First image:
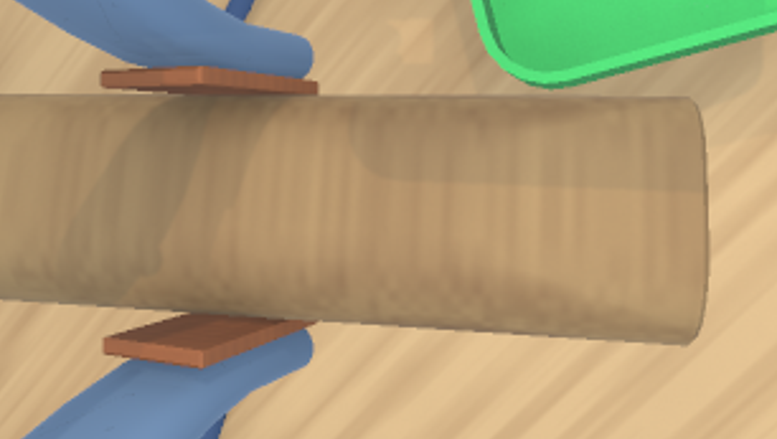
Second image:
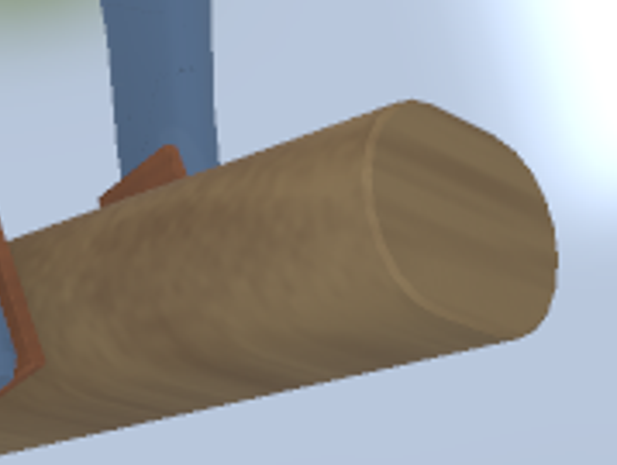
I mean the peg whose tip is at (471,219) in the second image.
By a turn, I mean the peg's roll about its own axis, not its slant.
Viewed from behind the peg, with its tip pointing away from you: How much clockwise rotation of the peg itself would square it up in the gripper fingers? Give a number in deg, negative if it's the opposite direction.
15
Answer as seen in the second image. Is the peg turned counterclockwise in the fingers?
No
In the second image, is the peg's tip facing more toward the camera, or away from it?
Toward
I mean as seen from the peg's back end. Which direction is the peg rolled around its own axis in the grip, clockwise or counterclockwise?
Counterclockwise
